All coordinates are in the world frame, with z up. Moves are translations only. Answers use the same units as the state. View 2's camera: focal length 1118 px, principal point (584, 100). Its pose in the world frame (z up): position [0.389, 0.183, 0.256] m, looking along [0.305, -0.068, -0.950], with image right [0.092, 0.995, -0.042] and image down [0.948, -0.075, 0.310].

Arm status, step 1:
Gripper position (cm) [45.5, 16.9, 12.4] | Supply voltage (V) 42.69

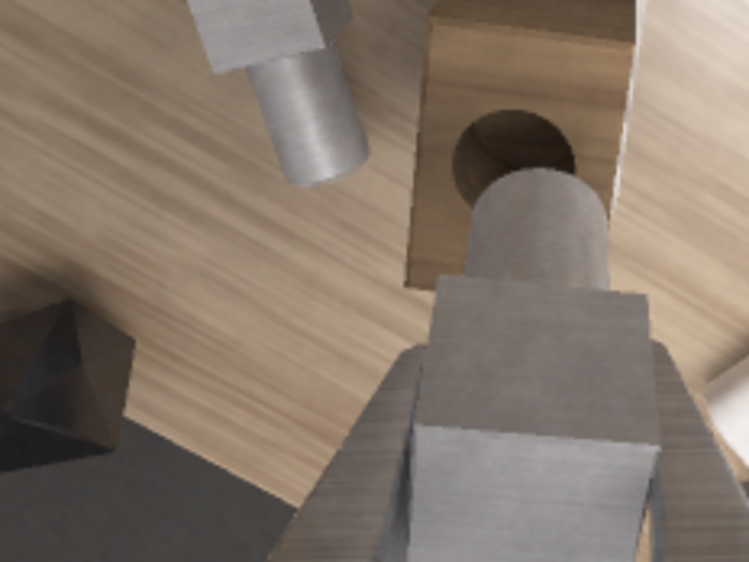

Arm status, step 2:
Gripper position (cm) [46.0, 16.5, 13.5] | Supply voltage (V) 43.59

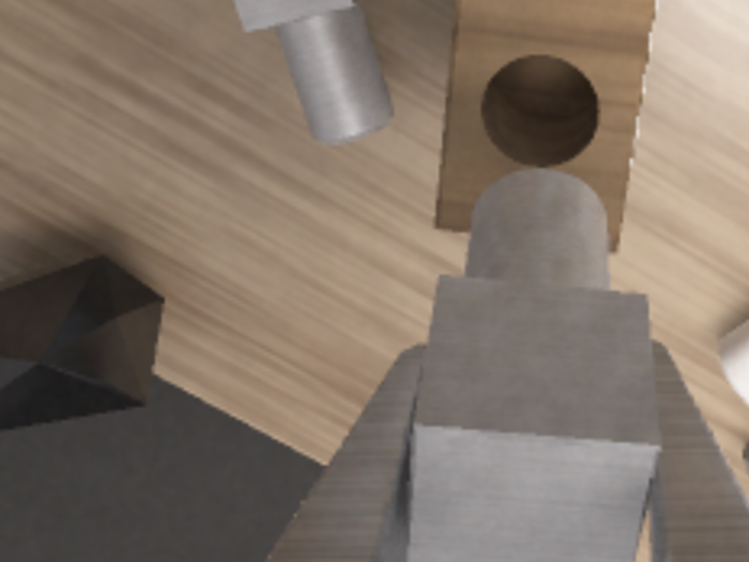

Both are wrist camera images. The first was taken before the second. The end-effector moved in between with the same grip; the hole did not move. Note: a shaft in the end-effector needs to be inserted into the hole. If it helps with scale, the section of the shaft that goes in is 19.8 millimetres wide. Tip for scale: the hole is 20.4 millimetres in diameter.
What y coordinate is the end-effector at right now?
16.5

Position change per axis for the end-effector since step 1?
[0.5, -0.4, 1.1]

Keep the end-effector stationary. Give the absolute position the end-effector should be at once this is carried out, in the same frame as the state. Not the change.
[46.0, 16.5, 13.5]
